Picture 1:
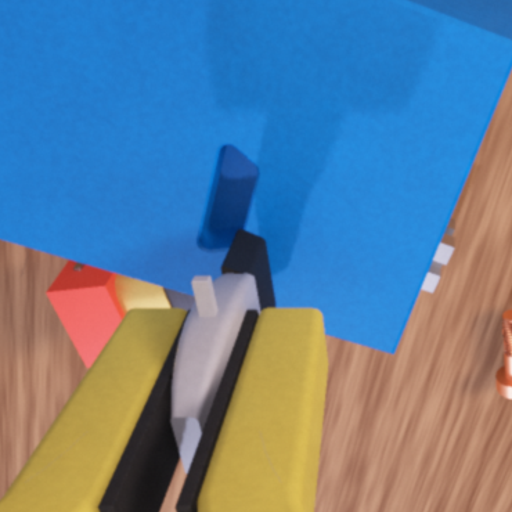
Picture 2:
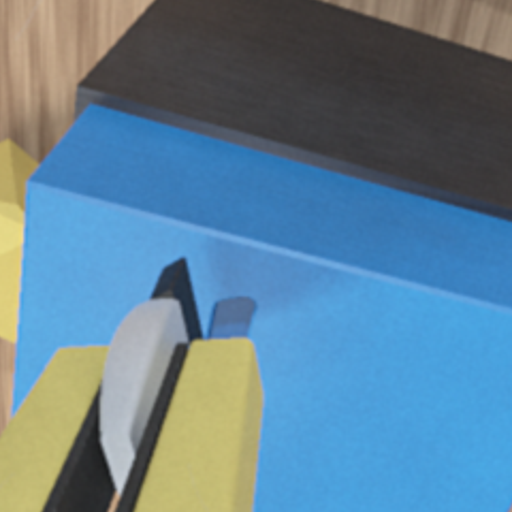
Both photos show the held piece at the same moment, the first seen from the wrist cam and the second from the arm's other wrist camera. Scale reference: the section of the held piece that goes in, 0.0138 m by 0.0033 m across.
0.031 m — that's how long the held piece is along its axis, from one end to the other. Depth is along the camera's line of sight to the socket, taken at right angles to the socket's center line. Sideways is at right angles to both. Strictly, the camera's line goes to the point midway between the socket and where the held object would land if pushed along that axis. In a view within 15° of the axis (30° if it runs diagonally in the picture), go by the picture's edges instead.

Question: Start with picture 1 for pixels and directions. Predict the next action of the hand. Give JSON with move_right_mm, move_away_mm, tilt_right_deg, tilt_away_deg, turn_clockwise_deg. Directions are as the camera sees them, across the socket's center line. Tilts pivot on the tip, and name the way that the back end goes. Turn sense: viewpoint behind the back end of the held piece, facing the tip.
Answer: {"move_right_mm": -6.7, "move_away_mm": -5.9, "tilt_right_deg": 0, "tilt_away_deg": -2, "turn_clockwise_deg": 21}
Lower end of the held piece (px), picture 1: (259, 272)
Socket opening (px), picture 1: (228, 203)
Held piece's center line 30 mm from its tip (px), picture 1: (195, 438)
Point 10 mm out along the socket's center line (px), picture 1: (209, 243)
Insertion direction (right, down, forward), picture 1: [0.00, -0.58, 0.82]
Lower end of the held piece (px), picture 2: (184, 304)
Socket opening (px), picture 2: (226, 343)
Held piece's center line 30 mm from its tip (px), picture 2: (127, 459)
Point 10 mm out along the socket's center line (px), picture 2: (212, 389)
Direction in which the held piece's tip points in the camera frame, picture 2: [-0.02, -0.55, 0.83]
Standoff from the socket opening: 3.1 mm
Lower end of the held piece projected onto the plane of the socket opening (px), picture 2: (189, 291)
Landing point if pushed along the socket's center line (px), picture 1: (263, 260)
